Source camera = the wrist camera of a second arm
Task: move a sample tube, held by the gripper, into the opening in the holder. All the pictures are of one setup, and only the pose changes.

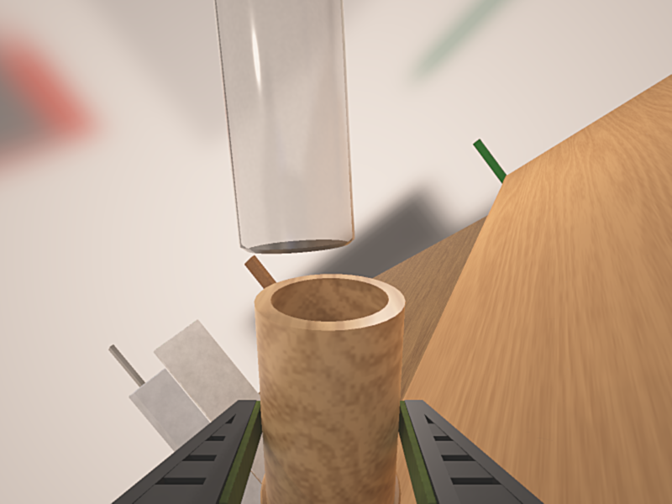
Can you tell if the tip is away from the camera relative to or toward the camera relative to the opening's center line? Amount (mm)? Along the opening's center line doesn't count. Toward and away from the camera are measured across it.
Toward, 0.8 mm
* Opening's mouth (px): (329, 295)
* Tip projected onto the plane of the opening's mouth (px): (299, 298)

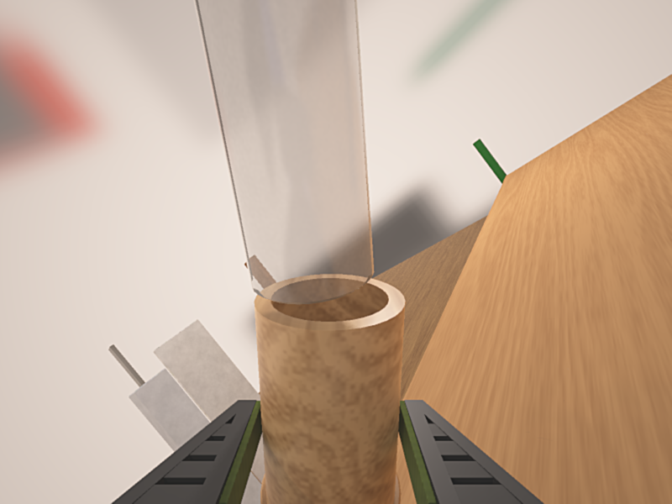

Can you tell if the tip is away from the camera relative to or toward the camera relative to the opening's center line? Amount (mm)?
Toward, 6.5 mm
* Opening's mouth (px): (329, 295)
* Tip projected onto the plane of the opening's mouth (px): (314, 307)

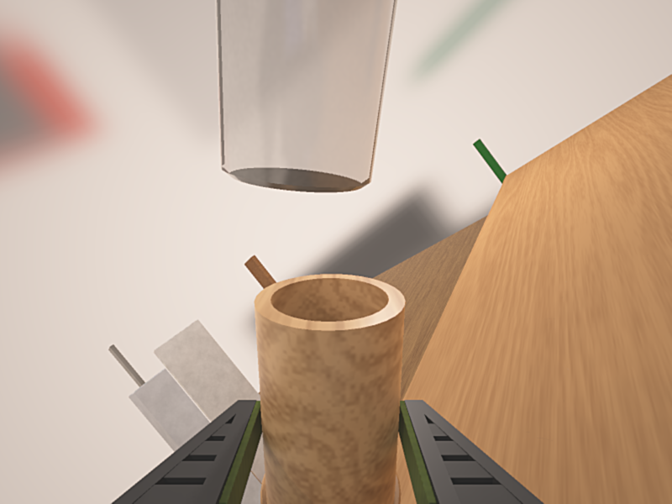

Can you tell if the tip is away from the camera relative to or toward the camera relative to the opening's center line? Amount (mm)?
Toward, 13.0 mm
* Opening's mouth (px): (329, 295)
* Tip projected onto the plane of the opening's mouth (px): (301, 321)
